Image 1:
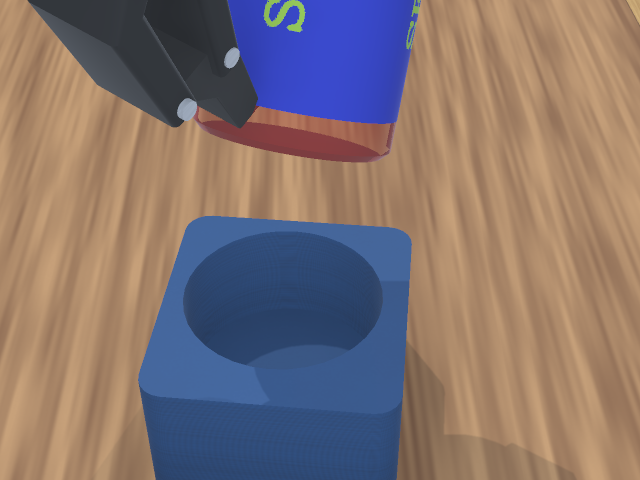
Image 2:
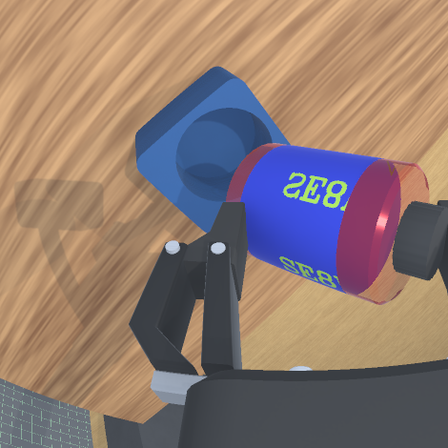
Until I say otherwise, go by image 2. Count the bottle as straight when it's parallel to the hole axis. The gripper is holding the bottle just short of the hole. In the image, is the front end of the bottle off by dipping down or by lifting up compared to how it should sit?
down

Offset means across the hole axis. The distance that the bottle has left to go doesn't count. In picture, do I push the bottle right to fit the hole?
No

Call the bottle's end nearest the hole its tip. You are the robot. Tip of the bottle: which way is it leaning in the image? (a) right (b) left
b
